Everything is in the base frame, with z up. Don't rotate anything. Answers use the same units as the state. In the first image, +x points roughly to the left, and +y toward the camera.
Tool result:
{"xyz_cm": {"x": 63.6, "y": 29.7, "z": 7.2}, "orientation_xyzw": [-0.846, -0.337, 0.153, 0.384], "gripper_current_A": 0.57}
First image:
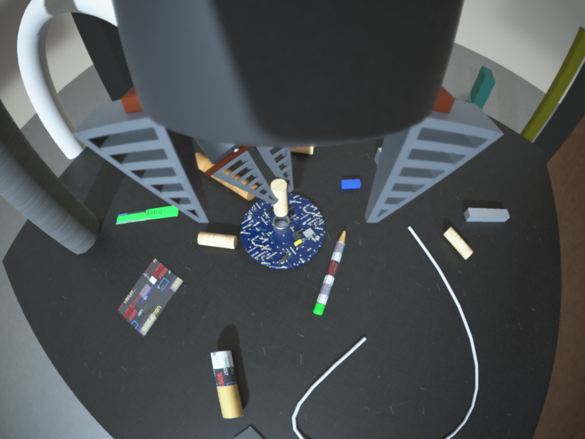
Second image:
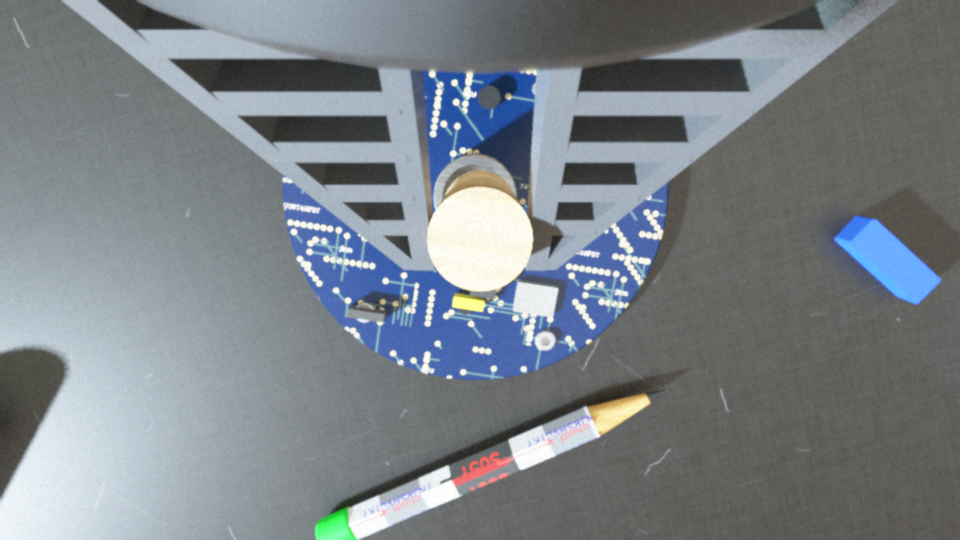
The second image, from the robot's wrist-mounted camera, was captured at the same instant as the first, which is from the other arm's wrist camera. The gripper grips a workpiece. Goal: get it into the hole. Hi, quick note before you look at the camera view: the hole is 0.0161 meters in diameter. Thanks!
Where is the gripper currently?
{"x": 63.6, "y": 29.7, "z": 7.2}
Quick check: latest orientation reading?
[-0.846, -0.337, 0.153, 0.384]
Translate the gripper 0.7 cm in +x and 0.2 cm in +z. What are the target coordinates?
{"x": 64.3, "y": 29.7, "z": 7.4}
